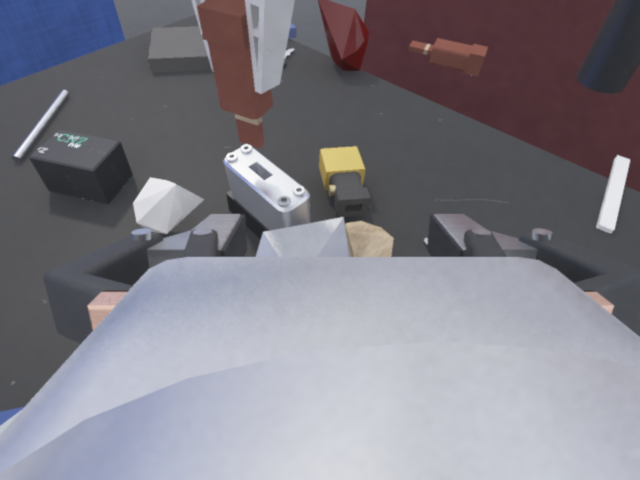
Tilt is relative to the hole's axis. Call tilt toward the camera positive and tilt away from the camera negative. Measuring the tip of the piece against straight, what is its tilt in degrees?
+2.2°
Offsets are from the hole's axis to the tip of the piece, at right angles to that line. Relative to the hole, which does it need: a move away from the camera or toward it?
toward
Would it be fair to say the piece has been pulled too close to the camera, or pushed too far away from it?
pushed
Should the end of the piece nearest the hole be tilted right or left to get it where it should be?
right
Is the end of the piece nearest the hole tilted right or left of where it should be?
left
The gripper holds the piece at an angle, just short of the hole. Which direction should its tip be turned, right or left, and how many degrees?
Right, 1.8 degrees
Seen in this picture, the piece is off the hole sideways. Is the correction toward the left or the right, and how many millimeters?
Toward the right, 2 mm
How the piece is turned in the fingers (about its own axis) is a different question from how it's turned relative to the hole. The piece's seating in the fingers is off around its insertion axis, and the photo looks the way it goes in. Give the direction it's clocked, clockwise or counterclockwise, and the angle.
counterclockwise, 10.6°
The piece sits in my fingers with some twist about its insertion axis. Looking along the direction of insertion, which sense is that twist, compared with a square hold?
Counterclockwise
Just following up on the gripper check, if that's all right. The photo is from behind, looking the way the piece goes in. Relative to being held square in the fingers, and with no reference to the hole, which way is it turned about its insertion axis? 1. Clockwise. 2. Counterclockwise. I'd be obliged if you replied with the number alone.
2
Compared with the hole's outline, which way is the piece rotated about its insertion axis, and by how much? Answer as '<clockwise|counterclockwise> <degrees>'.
counterclockwise 20.0
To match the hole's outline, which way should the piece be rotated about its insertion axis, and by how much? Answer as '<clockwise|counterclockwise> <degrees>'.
clockwise 20.0
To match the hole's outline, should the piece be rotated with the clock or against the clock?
with
